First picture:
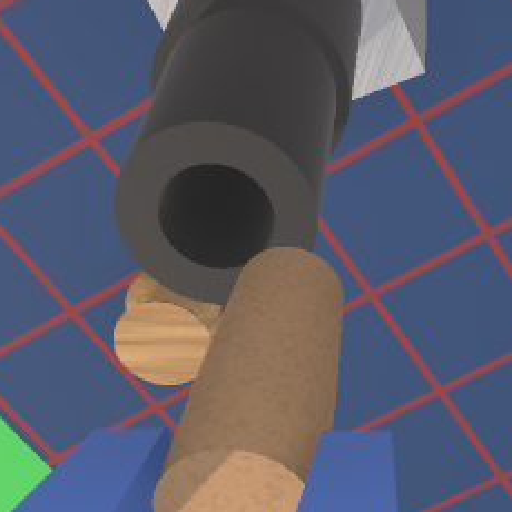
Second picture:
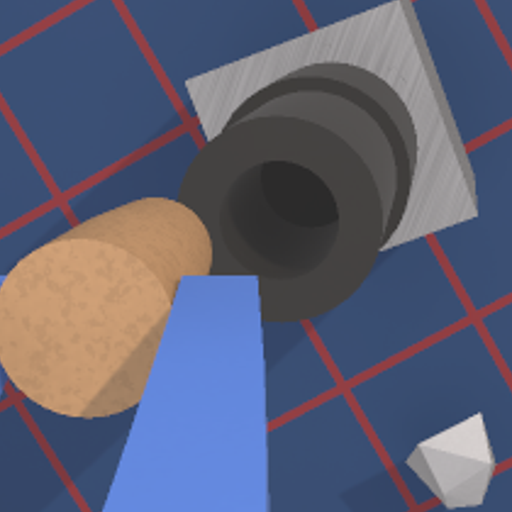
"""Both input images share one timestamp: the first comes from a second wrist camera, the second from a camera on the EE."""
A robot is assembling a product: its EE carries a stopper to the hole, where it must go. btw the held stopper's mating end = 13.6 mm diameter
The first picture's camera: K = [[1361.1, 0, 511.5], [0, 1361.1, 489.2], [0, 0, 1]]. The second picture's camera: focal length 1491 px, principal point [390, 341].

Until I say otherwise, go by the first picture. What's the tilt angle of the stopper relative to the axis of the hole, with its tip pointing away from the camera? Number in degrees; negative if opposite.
-2
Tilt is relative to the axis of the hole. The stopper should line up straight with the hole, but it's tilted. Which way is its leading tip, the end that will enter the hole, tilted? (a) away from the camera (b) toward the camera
b
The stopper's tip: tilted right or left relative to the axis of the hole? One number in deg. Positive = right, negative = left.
2
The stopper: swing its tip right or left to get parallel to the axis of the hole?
left
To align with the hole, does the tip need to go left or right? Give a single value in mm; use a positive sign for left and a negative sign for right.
9.9
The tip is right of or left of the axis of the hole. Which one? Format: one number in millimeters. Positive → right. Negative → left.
9.9
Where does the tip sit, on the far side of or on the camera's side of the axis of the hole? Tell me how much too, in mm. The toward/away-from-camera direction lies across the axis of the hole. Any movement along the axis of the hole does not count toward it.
camera's side, 3.5 mm
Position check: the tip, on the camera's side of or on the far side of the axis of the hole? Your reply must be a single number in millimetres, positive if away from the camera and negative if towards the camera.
-3.5
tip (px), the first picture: [290, 293]
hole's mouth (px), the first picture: [216, 217]
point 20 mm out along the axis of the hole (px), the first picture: [192, 301]
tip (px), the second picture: [156, 252]
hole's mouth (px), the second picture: [279, 220]
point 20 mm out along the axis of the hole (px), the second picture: [256, 251]
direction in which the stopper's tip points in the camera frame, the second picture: [0.00, -0.22, 0.98]
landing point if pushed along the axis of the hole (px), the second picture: [188, 223]
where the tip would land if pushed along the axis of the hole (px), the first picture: [304, 213]
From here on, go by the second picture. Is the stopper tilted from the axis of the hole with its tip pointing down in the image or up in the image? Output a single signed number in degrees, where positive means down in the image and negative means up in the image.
1
